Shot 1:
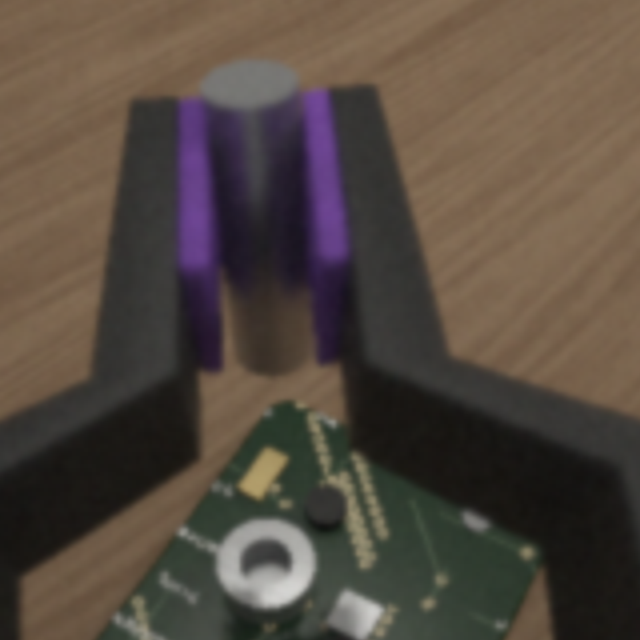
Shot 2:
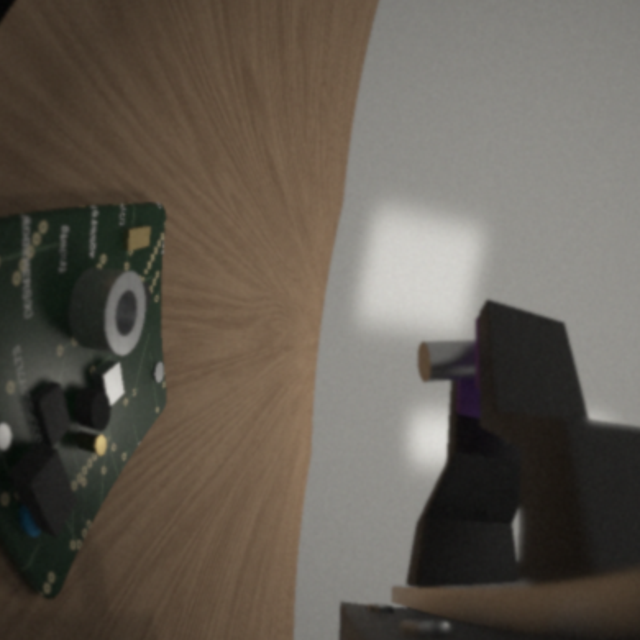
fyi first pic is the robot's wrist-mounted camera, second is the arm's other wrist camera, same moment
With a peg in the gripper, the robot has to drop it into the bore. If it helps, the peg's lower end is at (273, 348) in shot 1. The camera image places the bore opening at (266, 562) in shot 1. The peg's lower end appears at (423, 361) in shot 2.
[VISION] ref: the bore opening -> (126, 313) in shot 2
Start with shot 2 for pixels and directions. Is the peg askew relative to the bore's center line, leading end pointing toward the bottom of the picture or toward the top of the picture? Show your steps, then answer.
Leading end at (423, 361)
10 mm back along its center line: (469, 359)
If it were straight, that would be at (471, 366)
The difference has a component of 7.3 px toward the top of the picture
At about 4.89 px/mm, that's 7.3 / 4.89 = 1.5 mm
Its back end leans asin(1.5 / 10) = 9° that way, so its leading end points toward the bottom of the picture
Answer: Down

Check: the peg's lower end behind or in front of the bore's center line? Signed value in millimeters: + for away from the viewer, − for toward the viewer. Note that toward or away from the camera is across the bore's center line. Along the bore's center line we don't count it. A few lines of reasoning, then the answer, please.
Shot 2: leading end at (423, 361), bore at (126, 313)
Shot 1: leading end at (273, 348), bore at (266, 562)
Let g be the gap along the axis, d the offset away from shot 2's camera, and s the offset downward in shot 2
s ≈ 1.8 mm
In shot 2 it looks 52.4 mm out along the axis: 0.84 g + 0.55 d - 0.01 s = 52.4
In shot 1 it looks 3.5 mm across the axis (right is positive): 0.86 d + 0.51 s = 3.5
Solving: g = 60.4 mm, d = 3.0 mm
Answer: 3.0

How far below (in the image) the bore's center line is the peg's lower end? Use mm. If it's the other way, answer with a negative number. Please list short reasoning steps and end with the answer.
Leading end at (423, 361), bore at (126, 313)
Gap along the axis ≈ 60.6 mm
Pushed straight in, it lands at (132, 324)
Its miss has a component of 9.8 px toward the bottom of the picture
Scale that way ≈ 5.39 px/mm
Offset = 9.8 / 5.39 = 1.8 mm
Answer: 1.8

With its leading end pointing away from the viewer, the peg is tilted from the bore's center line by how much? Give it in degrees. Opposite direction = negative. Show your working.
Leading end at (423, 361)
10 mm back along its center line: (469, 359)
If it were straight, that would be at (471, 366)
The difference has a component of 1.5 px away from the viewer
At about 1.75 px/mm, that's 1.5 / 1.75 = 0.9 mm
Its back end leans asin(0.9 / 10) = 5° that way, so its leading end points toward the viewer
Answer: -5
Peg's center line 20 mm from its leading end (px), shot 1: (259, 189)
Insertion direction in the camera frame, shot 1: [0.07, 0.72, 0.69]
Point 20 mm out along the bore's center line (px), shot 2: (213, 325)
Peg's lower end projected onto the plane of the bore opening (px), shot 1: (287, 559)

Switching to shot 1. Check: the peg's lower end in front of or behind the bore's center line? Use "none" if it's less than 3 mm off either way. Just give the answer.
none
